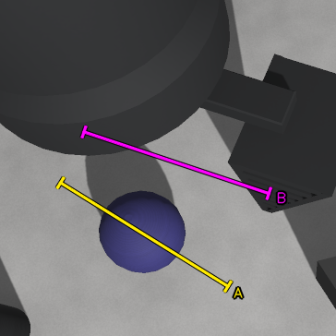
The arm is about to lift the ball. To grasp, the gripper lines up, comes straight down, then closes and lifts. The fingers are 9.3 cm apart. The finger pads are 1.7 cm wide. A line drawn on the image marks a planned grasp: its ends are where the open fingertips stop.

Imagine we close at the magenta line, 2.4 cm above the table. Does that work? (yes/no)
no
